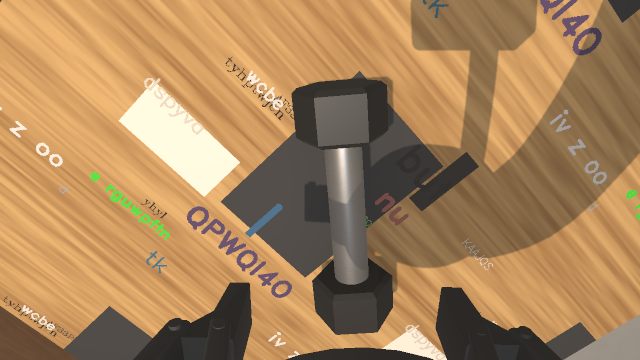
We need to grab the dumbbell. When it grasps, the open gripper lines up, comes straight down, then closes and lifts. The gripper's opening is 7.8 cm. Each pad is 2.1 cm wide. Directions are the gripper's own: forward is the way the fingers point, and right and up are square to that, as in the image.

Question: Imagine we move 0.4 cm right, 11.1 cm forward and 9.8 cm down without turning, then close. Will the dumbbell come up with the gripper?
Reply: No.

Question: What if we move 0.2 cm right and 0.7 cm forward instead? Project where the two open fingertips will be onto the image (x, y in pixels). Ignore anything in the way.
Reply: (259, 294) and (439, 298)

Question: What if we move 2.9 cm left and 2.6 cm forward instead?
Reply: (199, 268) and (362, 272)

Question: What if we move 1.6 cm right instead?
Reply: (289, 305) and (477, 309)

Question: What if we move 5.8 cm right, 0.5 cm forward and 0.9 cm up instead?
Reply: (389, 282) and (575, 286)

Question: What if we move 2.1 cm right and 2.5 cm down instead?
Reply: (300, 352) and (478, 356)

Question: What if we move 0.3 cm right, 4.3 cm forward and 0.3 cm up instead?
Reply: (271, 246) and (422, 249)
